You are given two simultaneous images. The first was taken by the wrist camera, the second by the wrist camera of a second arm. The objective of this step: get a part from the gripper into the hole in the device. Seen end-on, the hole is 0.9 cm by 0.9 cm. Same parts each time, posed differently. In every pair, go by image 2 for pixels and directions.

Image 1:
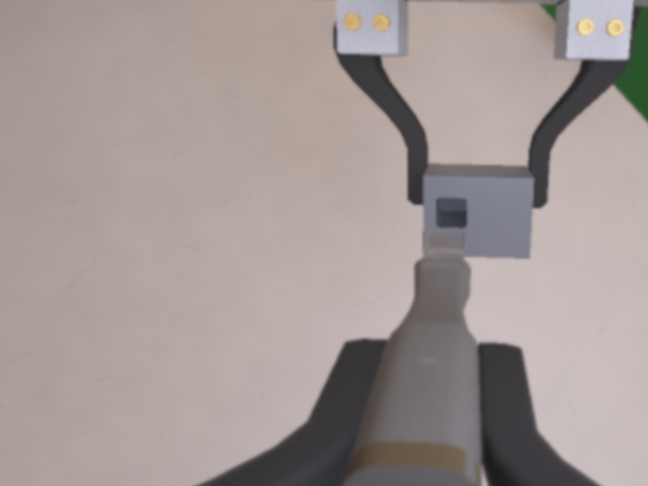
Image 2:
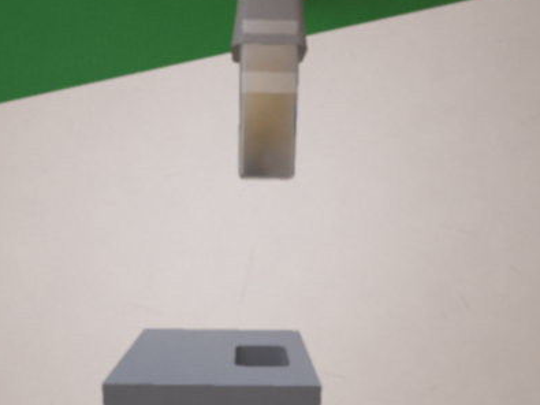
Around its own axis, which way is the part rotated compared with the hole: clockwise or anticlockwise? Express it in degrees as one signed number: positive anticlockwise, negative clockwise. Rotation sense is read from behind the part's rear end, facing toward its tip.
0.0
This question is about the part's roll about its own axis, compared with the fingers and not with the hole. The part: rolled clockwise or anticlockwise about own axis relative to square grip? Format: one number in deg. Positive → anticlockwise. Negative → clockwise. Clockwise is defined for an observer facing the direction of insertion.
0.0
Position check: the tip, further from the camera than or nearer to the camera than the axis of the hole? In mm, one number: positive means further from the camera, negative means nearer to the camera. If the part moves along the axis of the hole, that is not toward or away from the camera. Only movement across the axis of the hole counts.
0
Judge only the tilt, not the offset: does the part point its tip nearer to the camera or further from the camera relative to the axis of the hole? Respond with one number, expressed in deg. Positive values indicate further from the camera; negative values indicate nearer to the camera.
0.0
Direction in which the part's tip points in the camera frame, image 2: [-0.02, 0.98, 0.18]

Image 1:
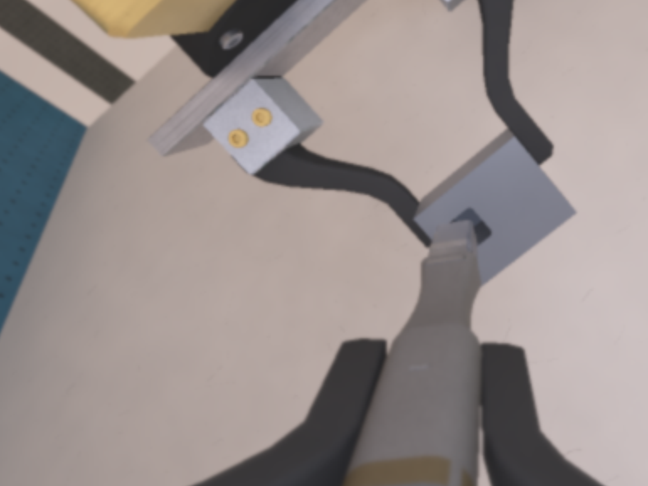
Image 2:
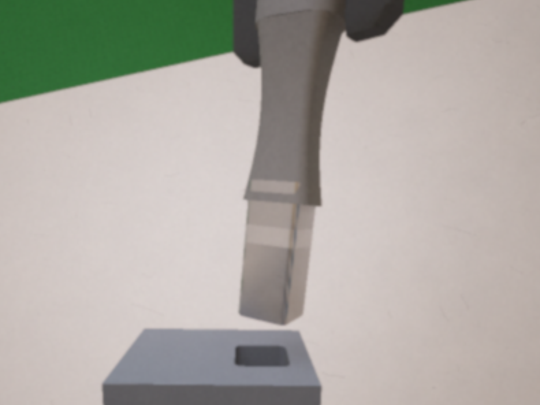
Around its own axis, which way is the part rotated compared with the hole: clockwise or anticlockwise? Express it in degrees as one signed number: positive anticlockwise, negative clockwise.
-29.2
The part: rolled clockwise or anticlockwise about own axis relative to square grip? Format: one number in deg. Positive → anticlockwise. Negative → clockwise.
12.2
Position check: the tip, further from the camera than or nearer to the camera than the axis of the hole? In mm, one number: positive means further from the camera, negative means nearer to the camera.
-2
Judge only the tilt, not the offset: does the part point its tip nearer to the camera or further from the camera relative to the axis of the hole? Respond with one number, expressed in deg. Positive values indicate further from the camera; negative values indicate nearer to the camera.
-1.2
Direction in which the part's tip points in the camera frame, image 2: [-0.09, 0.98, 0.16]

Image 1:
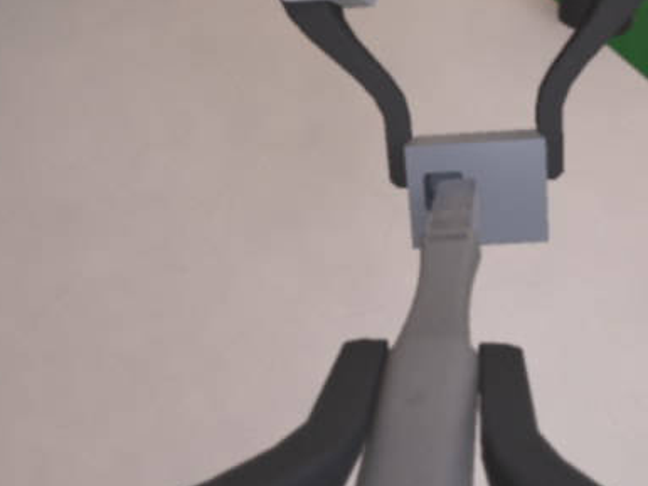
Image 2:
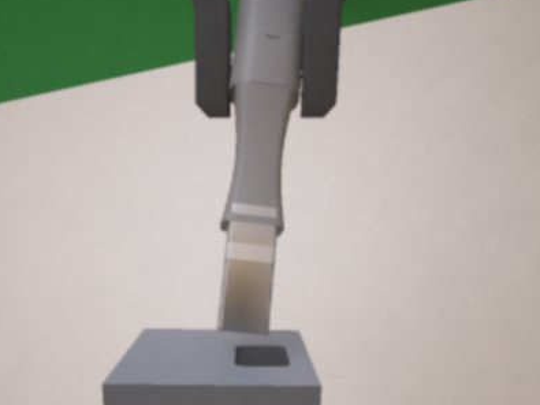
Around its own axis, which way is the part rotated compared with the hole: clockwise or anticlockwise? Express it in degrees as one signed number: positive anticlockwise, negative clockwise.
3.6
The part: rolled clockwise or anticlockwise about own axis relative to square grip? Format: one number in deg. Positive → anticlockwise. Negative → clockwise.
9.0
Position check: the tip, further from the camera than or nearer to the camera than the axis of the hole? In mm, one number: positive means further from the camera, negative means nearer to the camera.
0
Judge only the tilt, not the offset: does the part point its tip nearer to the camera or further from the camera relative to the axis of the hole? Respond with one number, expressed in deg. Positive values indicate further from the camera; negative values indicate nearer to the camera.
-19.3
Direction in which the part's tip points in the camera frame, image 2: [-0.09, 0.98, -0.15]

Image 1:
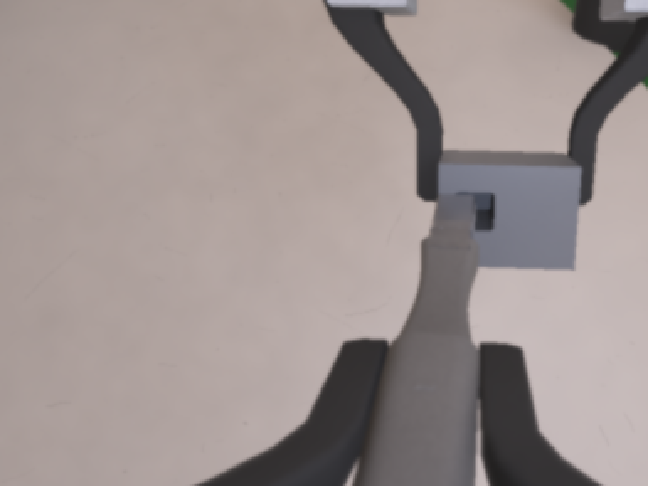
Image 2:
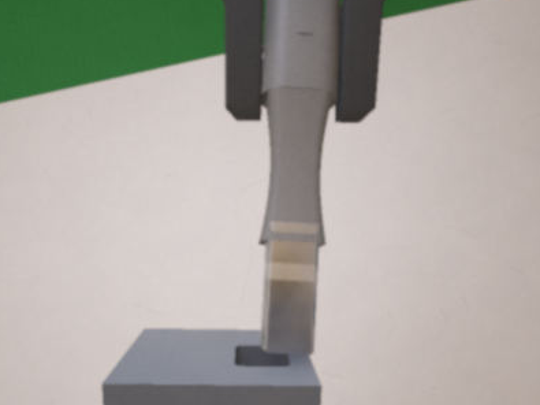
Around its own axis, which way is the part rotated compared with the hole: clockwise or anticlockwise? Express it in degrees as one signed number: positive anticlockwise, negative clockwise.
0.0
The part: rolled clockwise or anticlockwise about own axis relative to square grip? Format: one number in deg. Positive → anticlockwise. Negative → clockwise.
0.3
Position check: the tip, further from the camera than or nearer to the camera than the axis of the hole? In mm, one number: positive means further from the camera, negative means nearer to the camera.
0
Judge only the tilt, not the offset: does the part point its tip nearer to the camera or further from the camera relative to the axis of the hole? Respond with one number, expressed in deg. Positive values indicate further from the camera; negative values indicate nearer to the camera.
-13.3
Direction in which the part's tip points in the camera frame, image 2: [-0.05, 1.00, -0.05]

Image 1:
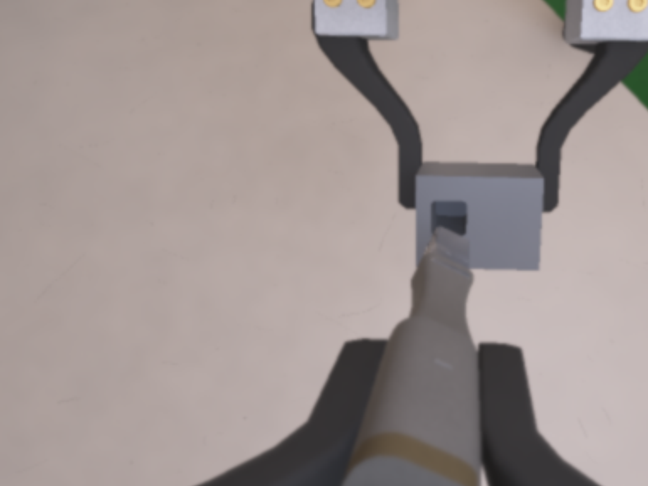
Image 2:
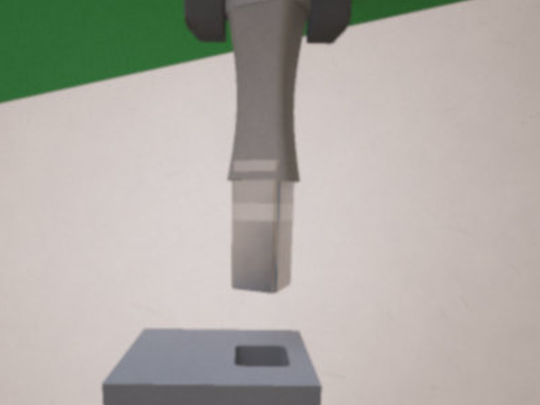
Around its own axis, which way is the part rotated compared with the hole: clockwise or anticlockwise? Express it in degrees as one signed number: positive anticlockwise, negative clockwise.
-25.1
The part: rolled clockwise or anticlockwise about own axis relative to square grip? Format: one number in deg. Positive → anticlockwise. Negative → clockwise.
-24.8
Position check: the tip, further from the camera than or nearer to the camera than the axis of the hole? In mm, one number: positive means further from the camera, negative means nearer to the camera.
4
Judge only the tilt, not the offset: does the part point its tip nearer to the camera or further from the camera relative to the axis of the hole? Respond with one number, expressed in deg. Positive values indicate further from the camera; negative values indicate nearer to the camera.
0.0
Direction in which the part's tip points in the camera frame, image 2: [-0.02, 0.98, 0.18]

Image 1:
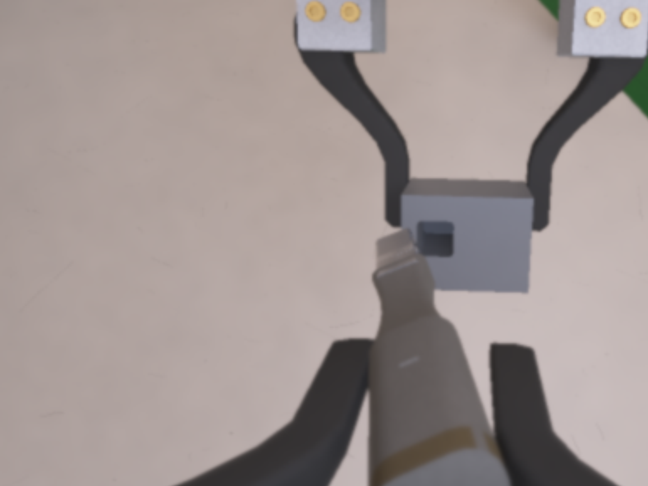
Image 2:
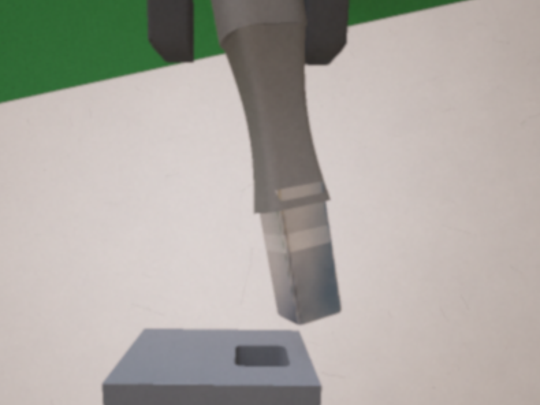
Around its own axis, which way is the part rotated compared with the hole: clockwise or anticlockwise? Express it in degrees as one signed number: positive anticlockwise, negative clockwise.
20.6
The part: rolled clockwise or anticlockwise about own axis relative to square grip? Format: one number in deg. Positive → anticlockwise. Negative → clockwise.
20.7
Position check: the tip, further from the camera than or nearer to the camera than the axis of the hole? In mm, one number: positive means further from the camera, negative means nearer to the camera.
1
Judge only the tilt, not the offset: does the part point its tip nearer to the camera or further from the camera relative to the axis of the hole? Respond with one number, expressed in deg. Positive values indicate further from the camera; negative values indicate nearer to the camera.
1.7
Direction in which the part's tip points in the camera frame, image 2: [0.18, 0.97, 0.19]
